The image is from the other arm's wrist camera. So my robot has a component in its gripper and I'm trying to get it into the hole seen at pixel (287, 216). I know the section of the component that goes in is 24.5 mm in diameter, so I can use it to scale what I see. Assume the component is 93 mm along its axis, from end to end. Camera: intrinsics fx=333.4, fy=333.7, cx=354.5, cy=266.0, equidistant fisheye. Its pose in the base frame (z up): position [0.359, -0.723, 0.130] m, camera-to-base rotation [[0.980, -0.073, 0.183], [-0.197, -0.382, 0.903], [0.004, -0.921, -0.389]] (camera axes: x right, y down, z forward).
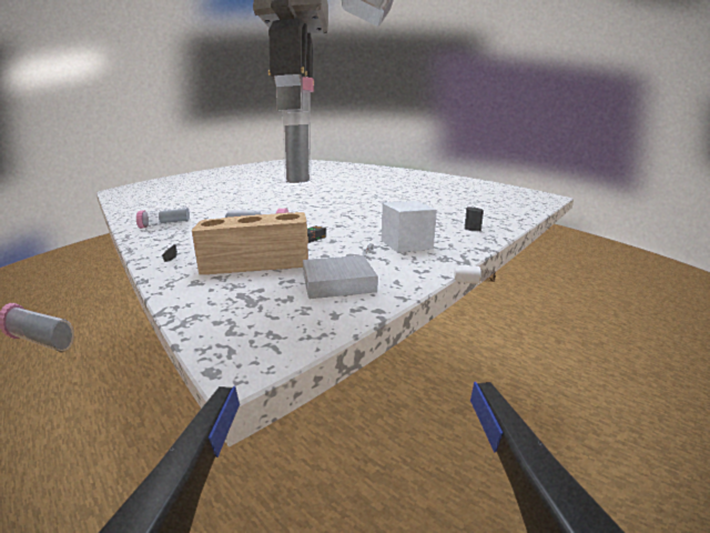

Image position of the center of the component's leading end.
(297, 181)
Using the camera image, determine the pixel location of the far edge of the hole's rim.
(287, 213)
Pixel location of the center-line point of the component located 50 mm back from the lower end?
(296, 126)
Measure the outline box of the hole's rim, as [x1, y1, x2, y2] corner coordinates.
[275, 213, 300, 220]
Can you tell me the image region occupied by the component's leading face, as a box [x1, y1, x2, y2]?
[285, 179, 310, 183]
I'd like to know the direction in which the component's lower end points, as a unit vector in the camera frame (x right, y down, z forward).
[0.00, 0.92, 0.39]
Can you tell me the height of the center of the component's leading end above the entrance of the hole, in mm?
40.8 mm
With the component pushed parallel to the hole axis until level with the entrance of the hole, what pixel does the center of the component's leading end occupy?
(299, 224)
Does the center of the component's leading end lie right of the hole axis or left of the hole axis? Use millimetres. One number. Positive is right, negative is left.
11.4
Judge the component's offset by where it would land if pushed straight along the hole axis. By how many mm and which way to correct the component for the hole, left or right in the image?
11.4 mm left
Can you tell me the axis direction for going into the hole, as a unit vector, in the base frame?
[0.00, 0.00, -1.00]
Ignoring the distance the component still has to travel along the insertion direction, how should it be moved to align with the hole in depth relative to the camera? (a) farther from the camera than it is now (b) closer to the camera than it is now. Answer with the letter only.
a
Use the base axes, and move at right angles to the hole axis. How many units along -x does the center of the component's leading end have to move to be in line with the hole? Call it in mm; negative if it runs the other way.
11.1
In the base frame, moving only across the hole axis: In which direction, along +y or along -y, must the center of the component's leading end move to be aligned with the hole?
+y
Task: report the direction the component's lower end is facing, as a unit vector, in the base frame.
[0.00, 0.00, -1.00]
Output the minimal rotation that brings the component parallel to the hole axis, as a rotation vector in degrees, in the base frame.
[0, 0, 0]
